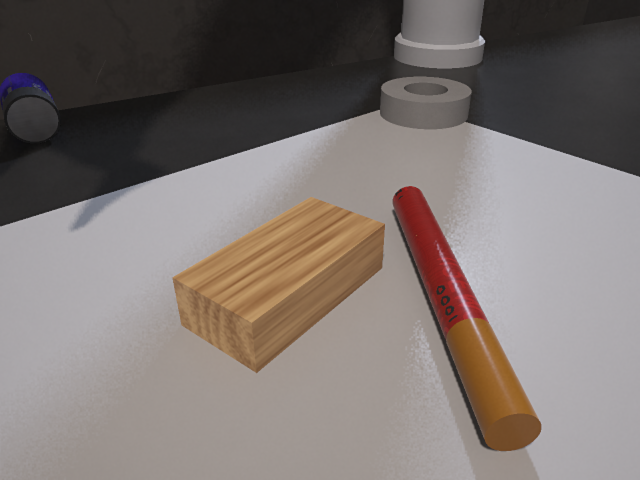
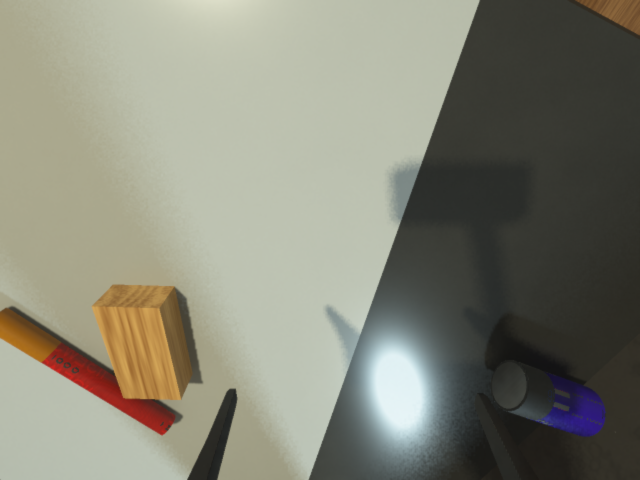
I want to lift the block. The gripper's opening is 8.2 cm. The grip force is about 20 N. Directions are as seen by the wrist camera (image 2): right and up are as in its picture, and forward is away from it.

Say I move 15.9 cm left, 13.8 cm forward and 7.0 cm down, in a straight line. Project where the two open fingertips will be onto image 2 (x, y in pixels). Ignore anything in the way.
(69, 405) and (177, 407)

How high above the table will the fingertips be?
1.1 cm

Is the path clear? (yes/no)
yes

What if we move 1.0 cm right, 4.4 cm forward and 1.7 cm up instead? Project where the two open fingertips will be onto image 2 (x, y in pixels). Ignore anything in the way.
(279, 316) and (453, 319)

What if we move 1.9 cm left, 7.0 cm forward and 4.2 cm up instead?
(232, 260) and (382, 261)
